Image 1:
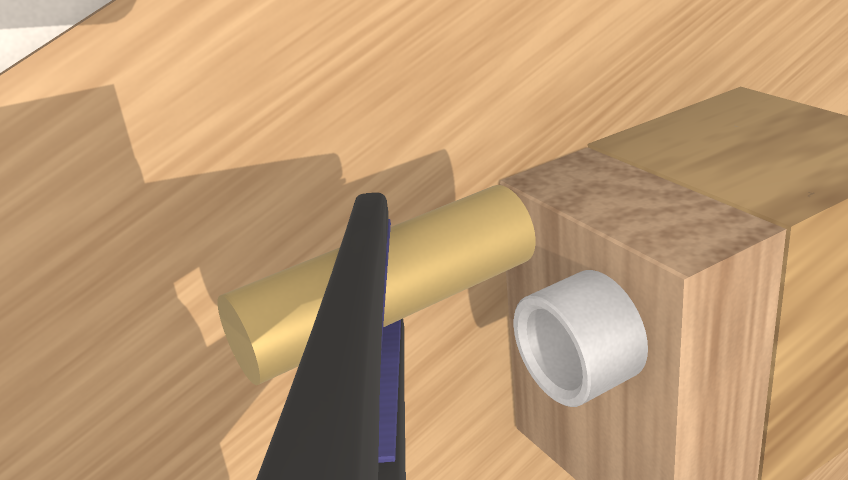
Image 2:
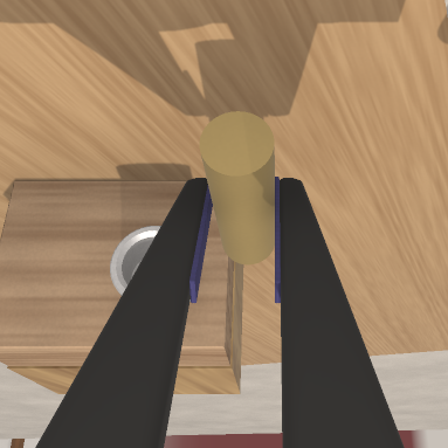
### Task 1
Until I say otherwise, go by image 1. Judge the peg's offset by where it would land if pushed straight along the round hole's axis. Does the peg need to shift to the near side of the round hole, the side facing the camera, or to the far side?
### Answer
far

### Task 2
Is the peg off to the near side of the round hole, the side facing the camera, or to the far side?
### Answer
near

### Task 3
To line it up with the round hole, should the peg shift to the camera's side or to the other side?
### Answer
the other side

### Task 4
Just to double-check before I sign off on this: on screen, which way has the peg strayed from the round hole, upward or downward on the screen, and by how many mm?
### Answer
Upward, 23.1 mm

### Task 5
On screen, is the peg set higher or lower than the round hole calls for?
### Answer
higher

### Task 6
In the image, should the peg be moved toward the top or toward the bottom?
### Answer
Bottom
